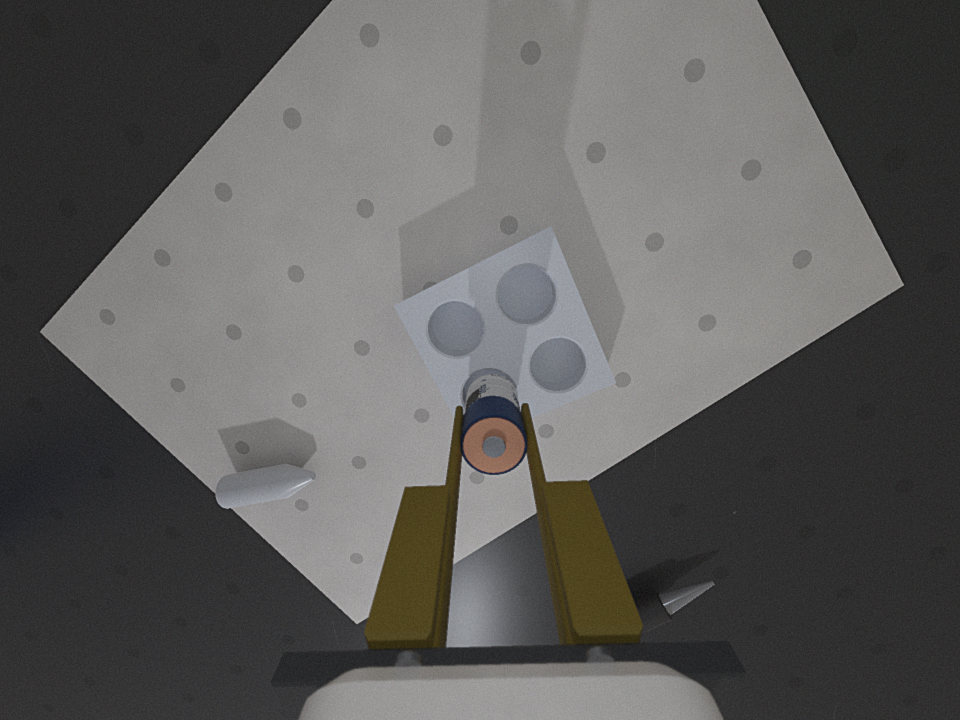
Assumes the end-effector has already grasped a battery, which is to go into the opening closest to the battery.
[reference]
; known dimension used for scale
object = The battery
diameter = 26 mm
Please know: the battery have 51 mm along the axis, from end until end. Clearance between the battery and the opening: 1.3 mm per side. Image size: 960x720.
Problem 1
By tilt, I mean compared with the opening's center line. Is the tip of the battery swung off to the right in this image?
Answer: No.
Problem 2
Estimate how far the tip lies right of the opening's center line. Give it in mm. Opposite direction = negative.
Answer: 1.5
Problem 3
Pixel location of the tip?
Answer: [491, 397]
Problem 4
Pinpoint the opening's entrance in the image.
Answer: [489, 395]
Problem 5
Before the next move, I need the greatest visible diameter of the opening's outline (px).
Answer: 54 px
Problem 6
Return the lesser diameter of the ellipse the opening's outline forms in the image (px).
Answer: 50 px
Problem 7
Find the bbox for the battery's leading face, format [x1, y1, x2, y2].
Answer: [466, 373, 516, 420]
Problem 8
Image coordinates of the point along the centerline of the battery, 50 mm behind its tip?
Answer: [493, 445]
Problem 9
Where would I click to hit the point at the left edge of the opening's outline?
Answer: [462, 394]
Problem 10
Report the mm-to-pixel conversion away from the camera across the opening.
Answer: 1.8
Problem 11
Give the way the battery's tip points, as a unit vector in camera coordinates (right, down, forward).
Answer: [0.01, -0.27, 0.96]
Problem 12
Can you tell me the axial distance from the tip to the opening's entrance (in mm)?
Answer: 4.6 mm
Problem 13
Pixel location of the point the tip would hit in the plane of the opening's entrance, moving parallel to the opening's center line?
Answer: [491, 394]
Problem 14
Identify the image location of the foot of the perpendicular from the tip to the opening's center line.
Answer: [488, 398]
